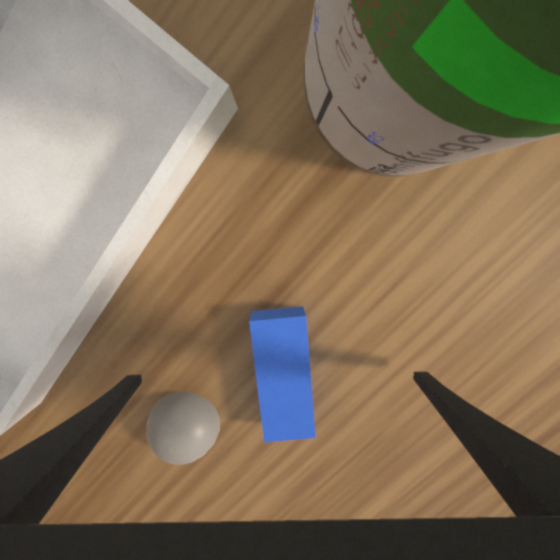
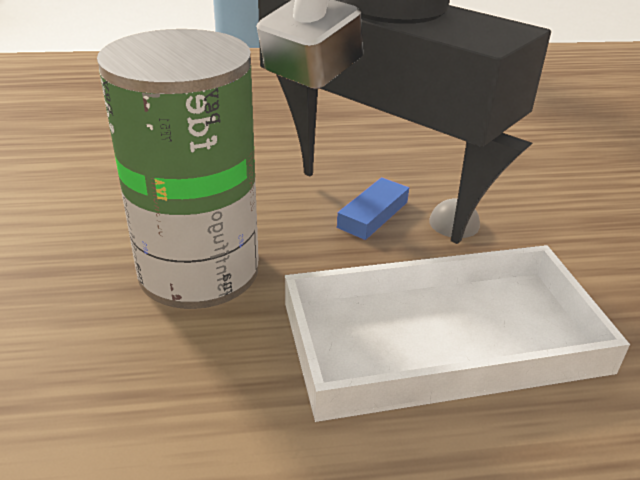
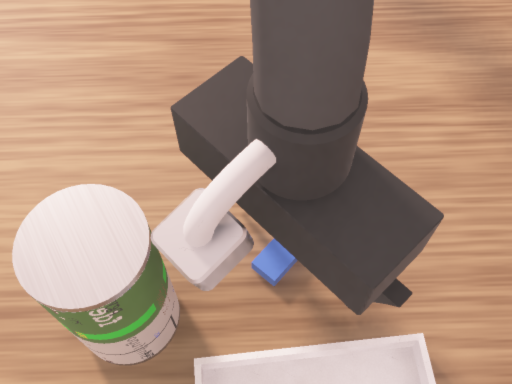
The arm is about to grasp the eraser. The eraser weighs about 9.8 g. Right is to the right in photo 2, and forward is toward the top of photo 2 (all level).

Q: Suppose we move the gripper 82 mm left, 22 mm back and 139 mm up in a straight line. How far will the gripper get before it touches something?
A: All the way
